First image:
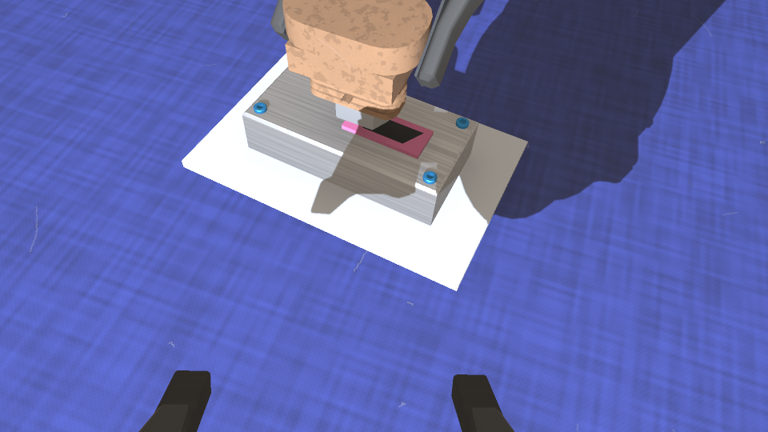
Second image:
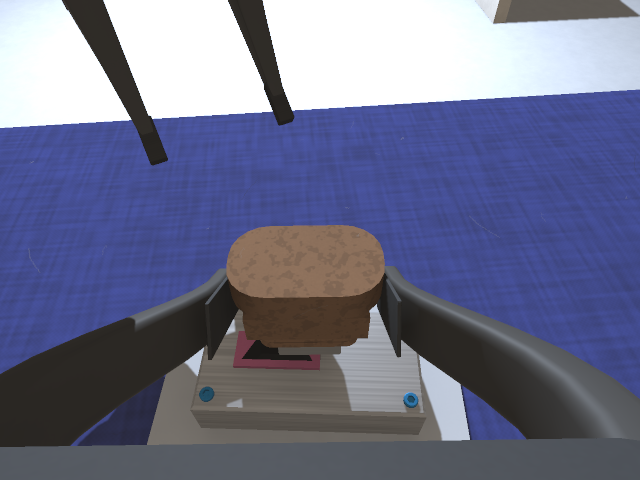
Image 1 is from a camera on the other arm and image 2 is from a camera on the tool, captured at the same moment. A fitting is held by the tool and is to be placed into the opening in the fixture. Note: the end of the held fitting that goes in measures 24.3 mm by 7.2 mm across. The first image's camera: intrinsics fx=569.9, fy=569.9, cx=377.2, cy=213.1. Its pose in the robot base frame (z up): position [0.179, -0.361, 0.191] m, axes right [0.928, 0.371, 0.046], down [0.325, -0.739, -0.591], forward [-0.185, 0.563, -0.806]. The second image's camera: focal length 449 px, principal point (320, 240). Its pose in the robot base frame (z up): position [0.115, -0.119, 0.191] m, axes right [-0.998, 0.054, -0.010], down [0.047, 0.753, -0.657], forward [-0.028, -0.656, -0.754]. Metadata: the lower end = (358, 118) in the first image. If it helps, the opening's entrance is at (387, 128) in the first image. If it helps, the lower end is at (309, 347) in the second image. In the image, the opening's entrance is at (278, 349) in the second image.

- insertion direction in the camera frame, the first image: [-0.05, 0.59, 0.81]
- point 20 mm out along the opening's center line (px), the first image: (390, 90)
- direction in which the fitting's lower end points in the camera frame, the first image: [-0.02, 0.55, 0.84]
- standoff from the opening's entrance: 0.4 mm
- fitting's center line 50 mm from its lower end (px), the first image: (357, 14)
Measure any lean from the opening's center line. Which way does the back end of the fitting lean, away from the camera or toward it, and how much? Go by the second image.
Away from the camera, 3 degrees.
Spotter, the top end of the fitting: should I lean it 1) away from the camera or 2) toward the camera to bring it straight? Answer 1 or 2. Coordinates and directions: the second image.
2
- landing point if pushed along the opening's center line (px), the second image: (309, 347)
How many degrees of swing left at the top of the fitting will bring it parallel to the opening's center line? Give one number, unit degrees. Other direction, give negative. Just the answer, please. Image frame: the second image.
1
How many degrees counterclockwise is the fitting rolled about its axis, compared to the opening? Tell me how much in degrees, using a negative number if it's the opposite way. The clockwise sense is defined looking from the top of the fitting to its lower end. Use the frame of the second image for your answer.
3
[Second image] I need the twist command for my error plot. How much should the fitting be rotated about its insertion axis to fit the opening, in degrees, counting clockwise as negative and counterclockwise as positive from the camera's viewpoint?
-3°
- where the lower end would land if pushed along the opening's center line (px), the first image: (358, 118)
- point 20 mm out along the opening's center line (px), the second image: (273, 323)
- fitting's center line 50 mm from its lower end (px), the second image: (305, 264)
